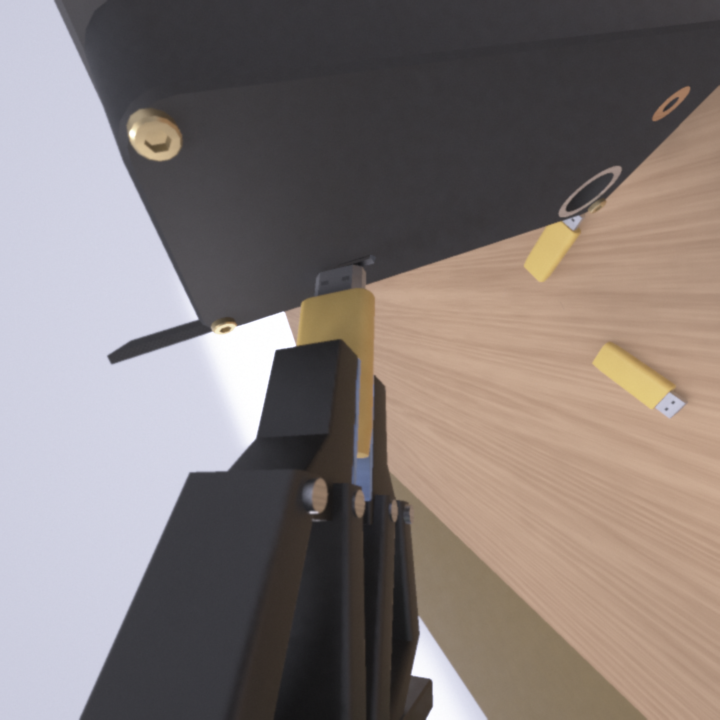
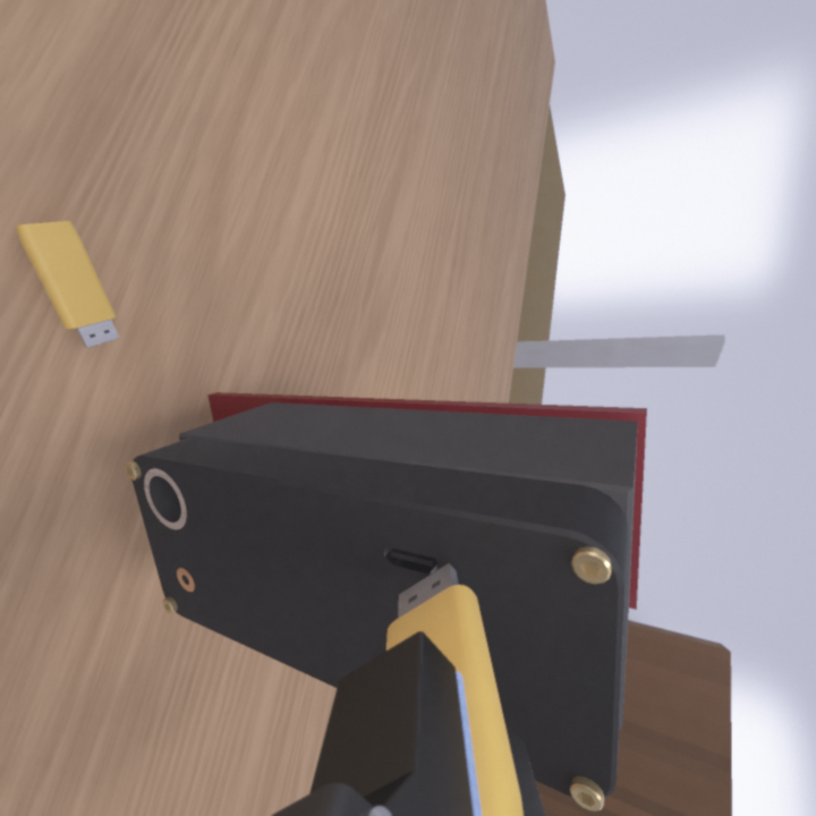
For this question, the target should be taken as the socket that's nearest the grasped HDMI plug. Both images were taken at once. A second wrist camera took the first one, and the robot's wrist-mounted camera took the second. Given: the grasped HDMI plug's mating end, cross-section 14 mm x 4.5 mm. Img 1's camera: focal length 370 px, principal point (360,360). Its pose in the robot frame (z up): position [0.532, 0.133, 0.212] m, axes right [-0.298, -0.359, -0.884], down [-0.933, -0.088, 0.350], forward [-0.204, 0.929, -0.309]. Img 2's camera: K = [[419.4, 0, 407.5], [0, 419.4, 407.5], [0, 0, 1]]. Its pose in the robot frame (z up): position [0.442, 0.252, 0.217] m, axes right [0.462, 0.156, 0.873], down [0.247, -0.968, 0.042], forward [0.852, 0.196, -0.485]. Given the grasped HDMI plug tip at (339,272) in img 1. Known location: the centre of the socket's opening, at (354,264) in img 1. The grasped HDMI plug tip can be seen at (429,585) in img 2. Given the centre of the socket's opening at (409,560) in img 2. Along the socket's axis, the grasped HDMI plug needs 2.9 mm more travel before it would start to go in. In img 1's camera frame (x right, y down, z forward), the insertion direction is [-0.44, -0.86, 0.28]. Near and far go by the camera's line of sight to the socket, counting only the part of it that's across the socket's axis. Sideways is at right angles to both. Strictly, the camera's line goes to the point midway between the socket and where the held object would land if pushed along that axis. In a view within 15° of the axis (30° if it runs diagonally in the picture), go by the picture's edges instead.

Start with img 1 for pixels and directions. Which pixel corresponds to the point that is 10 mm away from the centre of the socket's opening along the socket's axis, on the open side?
(369,292)

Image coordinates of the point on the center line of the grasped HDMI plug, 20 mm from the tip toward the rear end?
(335,336)

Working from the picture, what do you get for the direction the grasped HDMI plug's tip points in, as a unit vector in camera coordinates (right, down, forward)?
[0.04, -0.91, 0.42]

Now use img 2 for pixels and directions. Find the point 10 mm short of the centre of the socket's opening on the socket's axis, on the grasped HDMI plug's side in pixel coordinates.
(387,586)

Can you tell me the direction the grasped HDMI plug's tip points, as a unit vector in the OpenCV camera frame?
[0.00, -0.28, 0.96]

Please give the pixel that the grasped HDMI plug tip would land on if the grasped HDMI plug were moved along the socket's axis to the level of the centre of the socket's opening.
(434,577)

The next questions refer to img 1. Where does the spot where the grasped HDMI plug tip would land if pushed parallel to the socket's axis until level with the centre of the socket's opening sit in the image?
(335,264)

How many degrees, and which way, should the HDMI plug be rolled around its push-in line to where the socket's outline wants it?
31° clockwise.

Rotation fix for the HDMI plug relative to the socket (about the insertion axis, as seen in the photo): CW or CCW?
CW

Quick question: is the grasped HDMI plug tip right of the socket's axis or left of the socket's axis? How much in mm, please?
left, 4.7 mm

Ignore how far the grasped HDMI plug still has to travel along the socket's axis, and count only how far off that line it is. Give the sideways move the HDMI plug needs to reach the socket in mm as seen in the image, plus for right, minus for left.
+4.7 mm

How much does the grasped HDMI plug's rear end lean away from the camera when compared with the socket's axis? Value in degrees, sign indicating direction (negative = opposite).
-14

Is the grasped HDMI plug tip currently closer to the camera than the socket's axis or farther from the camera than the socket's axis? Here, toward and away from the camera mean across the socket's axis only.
closer

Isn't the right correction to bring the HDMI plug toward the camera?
No

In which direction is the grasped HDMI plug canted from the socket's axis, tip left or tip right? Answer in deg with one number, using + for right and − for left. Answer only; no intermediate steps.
25

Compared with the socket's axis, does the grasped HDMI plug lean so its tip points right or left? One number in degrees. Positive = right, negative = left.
25

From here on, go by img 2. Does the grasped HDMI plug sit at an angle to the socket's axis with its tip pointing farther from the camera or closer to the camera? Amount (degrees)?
farther, 16°

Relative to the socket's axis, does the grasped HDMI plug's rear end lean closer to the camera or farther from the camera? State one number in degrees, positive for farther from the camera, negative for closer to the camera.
-16
